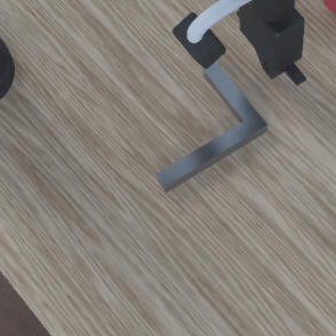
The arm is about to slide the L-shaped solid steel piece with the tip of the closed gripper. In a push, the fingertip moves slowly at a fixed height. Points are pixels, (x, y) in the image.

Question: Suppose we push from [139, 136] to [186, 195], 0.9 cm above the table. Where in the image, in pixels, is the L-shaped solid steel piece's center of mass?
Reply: [219, 129]

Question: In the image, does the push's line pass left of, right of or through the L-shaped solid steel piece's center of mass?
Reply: Left of it

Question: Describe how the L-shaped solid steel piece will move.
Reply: It slides, and turns counterclockwise by about 25° (seen from above).
